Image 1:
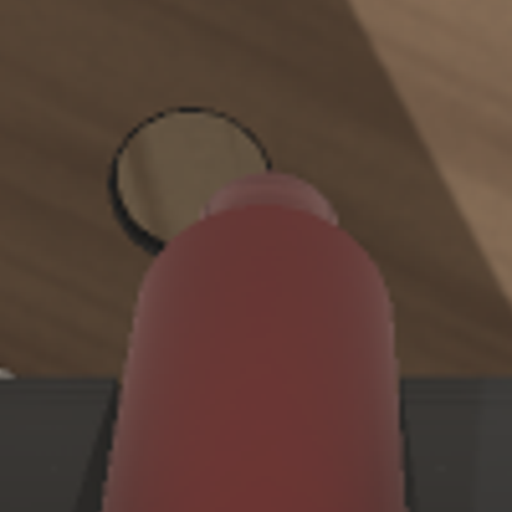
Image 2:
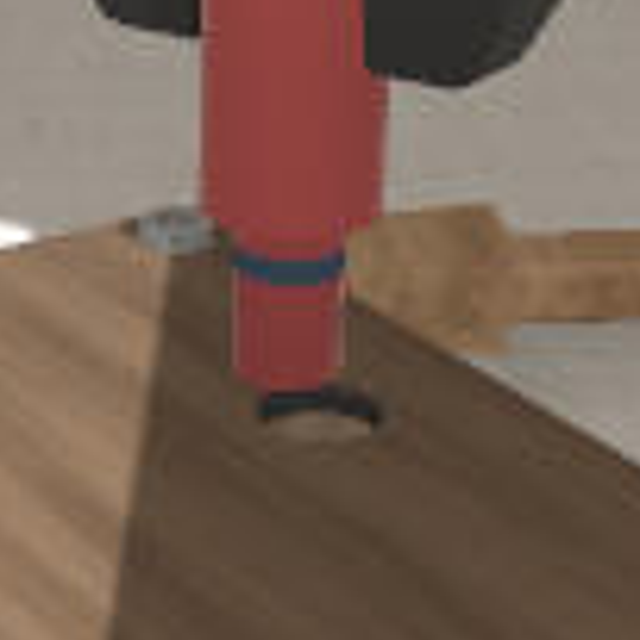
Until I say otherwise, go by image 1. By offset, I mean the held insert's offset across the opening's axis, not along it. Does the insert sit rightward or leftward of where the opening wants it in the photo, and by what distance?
Rightward, 3.8 mm
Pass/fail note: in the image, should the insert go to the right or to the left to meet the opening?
To the left
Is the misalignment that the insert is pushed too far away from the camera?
Yes
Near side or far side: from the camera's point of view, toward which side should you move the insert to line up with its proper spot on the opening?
Near side
